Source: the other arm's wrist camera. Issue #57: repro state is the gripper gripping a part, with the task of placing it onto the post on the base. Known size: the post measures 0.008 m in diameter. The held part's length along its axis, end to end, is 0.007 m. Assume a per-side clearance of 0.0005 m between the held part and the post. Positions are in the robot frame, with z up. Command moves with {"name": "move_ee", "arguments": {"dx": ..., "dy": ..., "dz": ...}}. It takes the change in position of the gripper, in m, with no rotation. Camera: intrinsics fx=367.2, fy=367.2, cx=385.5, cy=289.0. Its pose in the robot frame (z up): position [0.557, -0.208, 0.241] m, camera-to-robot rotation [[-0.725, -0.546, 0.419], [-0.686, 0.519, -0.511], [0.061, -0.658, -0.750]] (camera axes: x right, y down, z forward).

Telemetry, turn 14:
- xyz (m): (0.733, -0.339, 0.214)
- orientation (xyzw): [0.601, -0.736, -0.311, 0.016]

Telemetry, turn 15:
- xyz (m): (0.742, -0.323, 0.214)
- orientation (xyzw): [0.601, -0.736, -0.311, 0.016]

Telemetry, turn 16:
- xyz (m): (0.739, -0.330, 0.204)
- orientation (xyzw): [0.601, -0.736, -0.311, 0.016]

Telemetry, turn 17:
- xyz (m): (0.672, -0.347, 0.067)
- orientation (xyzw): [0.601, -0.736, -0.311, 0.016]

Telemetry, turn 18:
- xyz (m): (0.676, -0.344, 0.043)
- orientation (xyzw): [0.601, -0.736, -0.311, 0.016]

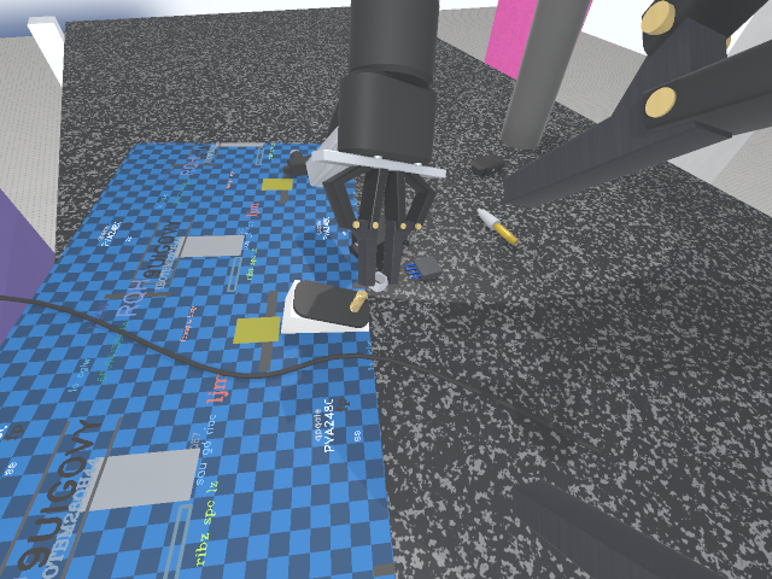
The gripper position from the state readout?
(0.676, -0.344, 0.043)
